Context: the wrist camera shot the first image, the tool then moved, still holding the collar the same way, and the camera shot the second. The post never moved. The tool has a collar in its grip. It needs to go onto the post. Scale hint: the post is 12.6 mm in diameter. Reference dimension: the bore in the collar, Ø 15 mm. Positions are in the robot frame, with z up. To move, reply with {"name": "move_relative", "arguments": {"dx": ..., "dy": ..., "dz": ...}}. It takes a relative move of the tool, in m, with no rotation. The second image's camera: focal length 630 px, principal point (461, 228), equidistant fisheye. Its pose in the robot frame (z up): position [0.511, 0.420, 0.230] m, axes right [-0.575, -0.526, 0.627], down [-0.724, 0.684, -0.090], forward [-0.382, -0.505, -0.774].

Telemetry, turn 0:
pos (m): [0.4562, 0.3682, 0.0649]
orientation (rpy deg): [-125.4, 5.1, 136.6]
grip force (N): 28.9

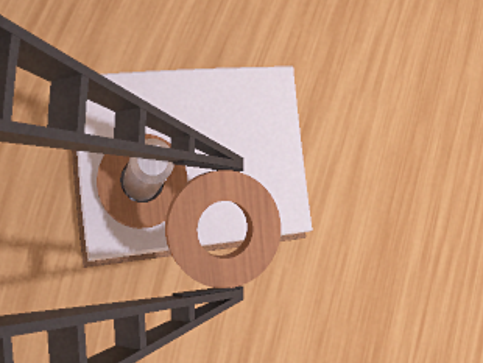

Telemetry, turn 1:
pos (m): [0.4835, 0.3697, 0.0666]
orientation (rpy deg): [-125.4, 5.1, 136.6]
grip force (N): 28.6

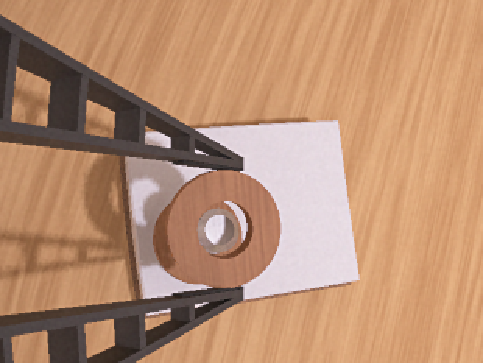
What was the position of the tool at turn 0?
[0.4562, 0.3682, 0.0649]

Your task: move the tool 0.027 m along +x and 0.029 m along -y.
{"name": "move_relative", "arguments": {"dx": 0.0270, "dy": -0.0290, "dz": 0.0000}}
